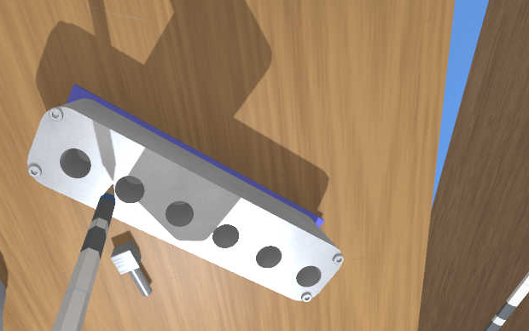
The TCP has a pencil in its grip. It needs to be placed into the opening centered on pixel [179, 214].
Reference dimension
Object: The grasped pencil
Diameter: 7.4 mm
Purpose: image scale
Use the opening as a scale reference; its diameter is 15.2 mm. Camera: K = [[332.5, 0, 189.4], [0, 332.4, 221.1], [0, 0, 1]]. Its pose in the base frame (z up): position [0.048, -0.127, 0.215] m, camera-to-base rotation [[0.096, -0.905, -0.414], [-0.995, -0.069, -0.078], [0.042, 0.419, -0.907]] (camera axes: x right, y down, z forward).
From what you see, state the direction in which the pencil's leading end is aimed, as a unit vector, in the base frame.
[0.11, 0.03, -0.99]

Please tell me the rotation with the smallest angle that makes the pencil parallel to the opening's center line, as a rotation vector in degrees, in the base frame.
[-2, 6, 0]

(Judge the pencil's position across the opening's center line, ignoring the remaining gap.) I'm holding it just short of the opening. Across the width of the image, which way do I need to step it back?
To the right.

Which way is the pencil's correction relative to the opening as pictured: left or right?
Right

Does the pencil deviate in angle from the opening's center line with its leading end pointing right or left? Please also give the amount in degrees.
left, 3 degrees
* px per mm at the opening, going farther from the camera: 1.7

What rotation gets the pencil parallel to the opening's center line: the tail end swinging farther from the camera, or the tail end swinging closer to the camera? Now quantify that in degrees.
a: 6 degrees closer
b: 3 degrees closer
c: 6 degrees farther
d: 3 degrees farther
a

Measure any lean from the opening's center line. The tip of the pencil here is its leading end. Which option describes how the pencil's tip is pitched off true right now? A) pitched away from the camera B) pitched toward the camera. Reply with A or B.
B
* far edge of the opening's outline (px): (176, 226)
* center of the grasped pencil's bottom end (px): (112, 184)
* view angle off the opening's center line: 24 degrees
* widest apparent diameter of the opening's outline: 28 px
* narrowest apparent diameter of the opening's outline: 26 px
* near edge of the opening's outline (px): (182, 201)

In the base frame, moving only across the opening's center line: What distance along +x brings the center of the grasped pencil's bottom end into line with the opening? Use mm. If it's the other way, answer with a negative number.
-14
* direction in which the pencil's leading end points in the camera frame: [-0.06, -0.52, 0.85]
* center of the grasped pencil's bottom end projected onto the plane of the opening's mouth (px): (113, 183)

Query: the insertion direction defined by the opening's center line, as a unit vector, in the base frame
[0.00, 0.00, -1.00]
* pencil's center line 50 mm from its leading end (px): (95, 240)

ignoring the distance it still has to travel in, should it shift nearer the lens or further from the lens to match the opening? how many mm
further from the lens, 9 mm
